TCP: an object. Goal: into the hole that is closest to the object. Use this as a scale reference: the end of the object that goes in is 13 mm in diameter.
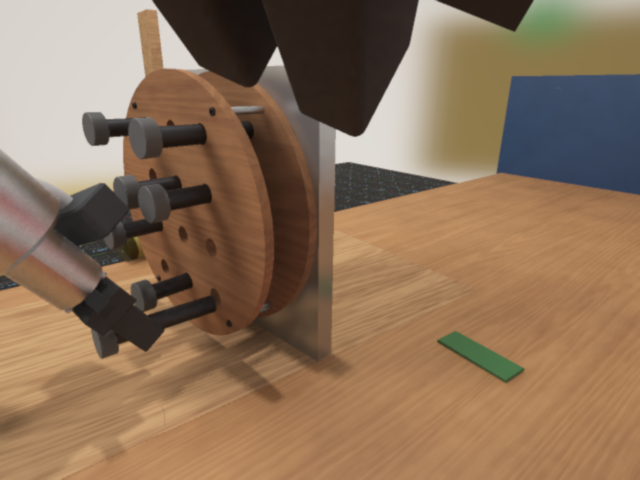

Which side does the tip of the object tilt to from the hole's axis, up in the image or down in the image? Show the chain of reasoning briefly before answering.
Tip at (212, 303)
50 mm back along its center line: (144, 325)
If it were straight, that would be at (147, 329)
The difference has a component of 4.8 px up in the image
At about 1.49 px/mm, that's 4.8 / 1.49 = 3.2 mm
Its back end leans asin(3.2 / 50) = 4° that way, so its tip points down in the image
Final answer: Down
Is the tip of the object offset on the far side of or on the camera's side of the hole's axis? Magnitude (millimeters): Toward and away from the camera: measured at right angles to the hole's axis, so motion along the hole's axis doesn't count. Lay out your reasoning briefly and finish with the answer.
Tip at (212, 303), hole at (215, 296)
Gap along the axis ≈ 2.4 mm
Pushed straight in, it lands at (215, 302)
Its miss has a component of 2.4 px away from the camera
Scale that way ≈ 0.62 px/mm
Offset = 2.4 / 0.62 = 3.9 mm
Final answer: Far side, 3.9 mm
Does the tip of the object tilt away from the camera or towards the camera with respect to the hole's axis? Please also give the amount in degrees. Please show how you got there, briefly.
If it were straight, the object would be seen about 64° from end-on
It's seen about 68° from end-on
Its back end leans 68 - 64 = 4° away from the camera, so its tip points towards the camera
Final answer: Towards, 4°
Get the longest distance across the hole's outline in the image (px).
18 px
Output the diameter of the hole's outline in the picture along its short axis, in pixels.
9 px
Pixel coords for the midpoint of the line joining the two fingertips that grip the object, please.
(144, 330)
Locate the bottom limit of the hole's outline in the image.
(218, 305)
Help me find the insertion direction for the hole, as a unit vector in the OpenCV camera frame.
[0.69, -0.24, 0.68]
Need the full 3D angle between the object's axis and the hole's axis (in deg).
5°
